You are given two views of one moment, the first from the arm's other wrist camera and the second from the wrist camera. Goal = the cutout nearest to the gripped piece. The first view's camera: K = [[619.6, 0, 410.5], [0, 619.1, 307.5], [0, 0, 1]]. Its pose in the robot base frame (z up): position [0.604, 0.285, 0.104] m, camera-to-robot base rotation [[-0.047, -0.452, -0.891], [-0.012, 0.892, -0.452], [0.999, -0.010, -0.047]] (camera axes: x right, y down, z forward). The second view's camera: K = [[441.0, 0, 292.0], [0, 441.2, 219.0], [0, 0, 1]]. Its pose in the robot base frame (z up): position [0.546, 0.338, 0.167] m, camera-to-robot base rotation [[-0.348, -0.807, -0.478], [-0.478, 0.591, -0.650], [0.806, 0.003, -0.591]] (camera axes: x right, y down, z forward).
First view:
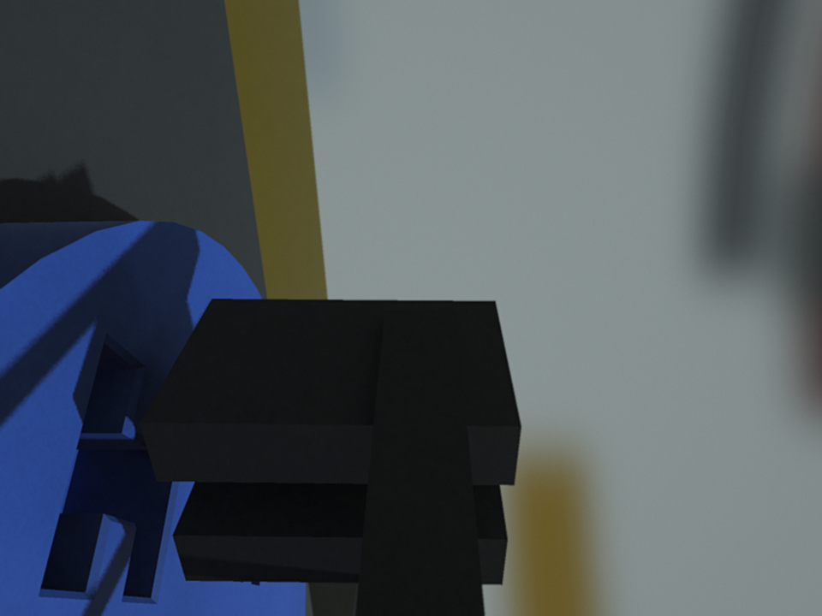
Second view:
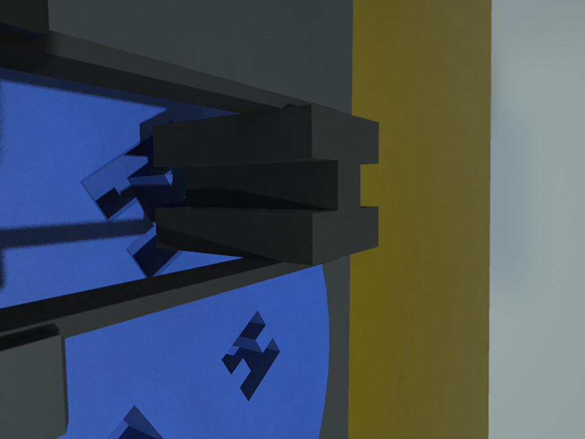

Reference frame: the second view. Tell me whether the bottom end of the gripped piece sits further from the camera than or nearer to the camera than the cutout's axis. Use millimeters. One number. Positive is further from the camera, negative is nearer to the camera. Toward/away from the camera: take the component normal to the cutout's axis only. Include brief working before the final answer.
The second view: leading end at x=199, y=186, cutout at x=161, y=200
The first view: leading end at x=199, y=432, cutout at x=133, y=479
Let g be the gap along the axis, d the offset away from the second view's camera, and s the offset downward in the second view
s ≈ -3.5 mm
In the second view it looks 11.9 mm out along the axis: 0.61 g + 0.8 d + 0.02 s = 11.9
In the first view it looks 9.8 mm out along the axis: 0.9 g + 0.3 d + 0.32 s = 9.8
Solving: g = 9.6 mm, d = 7.7 mm
Answer: 7.7
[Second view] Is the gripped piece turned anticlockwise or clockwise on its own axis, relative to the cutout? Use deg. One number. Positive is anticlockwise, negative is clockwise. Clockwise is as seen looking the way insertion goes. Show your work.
Across its leading end, its midline runs from x=198, y=131 to x=201, y=241
Matched to the cutout, that would run from x=175, y=137 to x=221, y=230
So it's rolled about 32° clockwise
Answer: -32
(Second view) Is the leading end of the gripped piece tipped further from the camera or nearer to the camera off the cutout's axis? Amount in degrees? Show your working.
Leading end at x=199, y=186
50 mm back along its center line: x=338, y=185
If it were straight, that would be at x=336, y=178
The difference has a component of 2.2 px further from the camera
At about 2.02 px/mm, that's 2.2 / 2.02 = 1.1 mm
Its back end leans asin(1.1 / 50) = 1° that way, so its leading end points nearer to the camera
Answer: 1° nearer
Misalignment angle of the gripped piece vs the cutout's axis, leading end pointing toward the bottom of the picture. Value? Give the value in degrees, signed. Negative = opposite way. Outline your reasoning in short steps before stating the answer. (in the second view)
Leading end at x=199, y=186
50 mm back along its center line: x=338, y=185
If it were straight, that would be at x=336, y=178
The difference has a component of 6.9 px toward the bottom of the picture
At about 4.0 px/mm, that's 6.9 / 4.0 = 1.7 mm
Its back end leans asin(1.7 / 50) = 2° that way, so its leading end points toward the top of the picture
Answer: -2
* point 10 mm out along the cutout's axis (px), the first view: x=191, y=479
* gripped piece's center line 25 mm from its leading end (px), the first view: x=340, y=433
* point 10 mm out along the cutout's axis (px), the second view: x=182, y=199
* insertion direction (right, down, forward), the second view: [-0.81, 0.00, 0.59]
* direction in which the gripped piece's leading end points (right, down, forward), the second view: [-0.82, -0.04, 0.57]
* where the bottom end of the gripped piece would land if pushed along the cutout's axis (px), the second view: x=180, y=188
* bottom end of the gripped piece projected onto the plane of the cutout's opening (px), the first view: x=146, y=432
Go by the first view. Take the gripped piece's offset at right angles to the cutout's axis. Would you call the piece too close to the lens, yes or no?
No
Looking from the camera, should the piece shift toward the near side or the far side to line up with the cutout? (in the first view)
Near side
